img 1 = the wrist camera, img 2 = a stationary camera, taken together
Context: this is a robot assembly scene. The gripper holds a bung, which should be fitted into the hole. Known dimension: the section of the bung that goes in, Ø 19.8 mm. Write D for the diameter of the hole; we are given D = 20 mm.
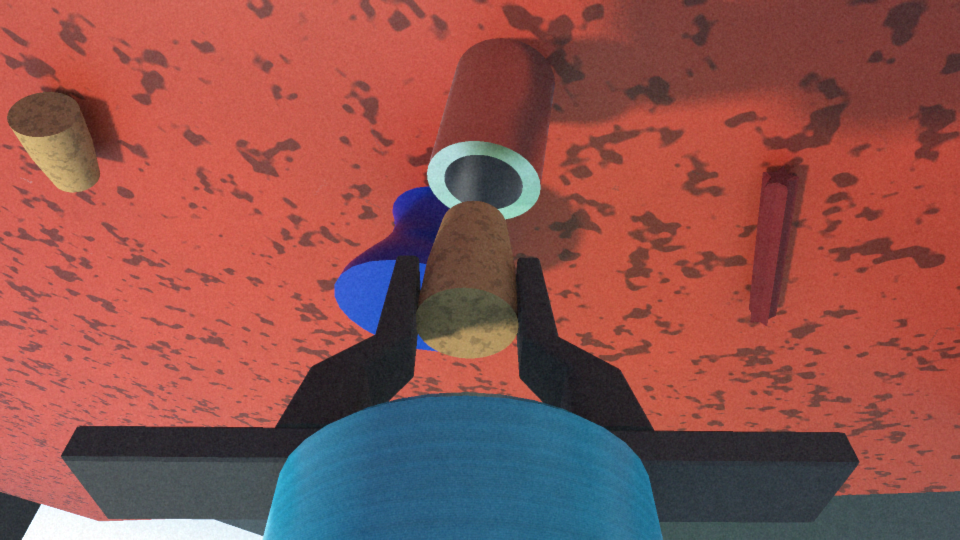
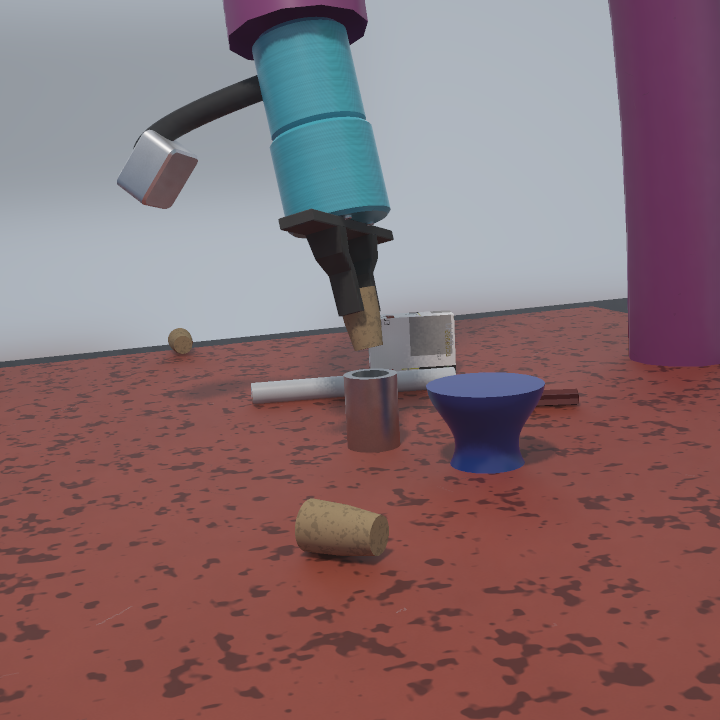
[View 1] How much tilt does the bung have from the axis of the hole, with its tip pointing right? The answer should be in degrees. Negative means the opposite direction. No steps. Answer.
-5
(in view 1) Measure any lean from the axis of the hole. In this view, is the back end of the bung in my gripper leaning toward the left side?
No
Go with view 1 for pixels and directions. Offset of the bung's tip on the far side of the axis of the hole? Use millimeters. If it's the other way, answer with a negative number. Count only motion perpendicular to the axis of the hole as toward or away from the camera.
0.0
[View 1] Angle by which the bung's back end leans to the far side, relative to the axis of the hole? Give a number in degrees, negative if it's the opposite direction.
-14
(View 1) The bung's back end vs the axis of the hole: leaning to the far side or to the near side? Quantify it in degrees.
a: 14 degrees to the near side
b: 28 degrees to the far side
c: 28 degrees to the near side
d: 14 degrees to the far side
a
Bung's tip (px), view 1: (474, 227)
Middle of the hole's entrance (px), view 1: (483, 183)
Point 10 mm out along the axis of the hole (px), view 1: (476, 213)
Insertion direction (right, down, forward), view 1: [0.16, -0.80, 0.57]
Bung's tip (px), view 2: (368, 347)
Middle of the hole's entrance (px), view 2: (370, 373)
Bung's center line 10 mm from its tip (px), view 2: (364, 329)
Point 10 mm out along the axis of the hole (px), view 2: (369, 355)
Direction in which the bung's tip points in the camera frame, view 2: [0.22, 0.97, 0.01]
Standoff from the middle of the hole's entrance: 14.1 mm
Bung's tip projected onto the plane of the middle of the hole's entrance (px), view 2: (370, 373)
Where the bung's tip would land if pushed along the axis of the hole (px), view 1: (483, 183)
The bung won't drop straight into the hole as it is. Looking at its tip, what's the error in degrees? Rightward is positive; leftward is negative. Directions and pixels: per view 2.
+10°
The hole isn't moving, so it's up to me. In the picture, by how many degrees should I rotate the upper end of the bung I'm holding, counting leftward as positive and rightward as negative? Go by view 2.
-10°
